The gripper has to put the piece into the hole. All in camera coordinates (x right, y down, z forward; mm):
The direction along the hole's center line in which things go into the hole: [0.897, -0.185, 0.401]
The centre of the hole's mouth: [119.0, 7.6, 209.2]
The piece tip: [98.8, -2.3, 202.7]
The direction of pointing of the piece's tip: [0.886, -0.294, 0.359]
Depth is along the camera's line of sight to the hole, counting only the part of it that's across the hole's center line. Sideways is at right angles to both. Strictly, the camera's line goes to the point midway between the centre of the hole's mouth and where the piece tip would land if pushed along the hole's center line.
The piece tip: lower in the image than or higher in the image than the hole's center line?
higher
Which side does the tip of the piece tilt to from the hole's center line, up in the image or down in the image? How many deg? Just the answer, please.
up, 6°
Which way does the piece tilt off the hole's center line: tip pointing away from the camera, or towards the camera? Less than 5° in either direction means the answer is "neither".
neither
